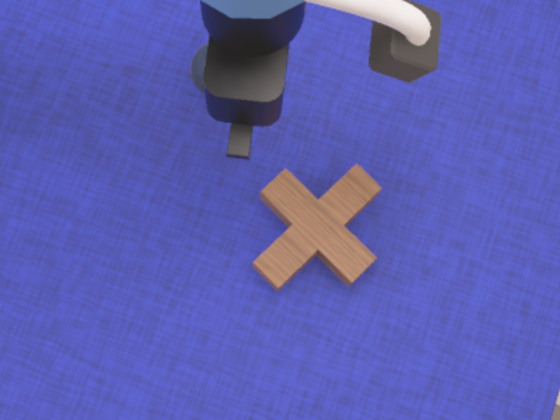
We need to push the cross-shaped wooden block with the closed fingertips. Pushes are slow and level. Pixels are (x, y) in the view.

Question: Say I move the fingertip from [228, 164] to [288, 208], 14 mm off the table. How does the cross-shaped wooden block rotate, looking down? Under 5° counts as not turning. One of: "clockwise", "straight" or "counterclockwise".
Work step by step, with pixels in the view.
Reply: In the view, it goes mostly right.
The center of mass is at [317, 227].
The push's line passes through the center of mass.
Pushing right, through the center of mass, slides it with almost no turn.
Answer: straight
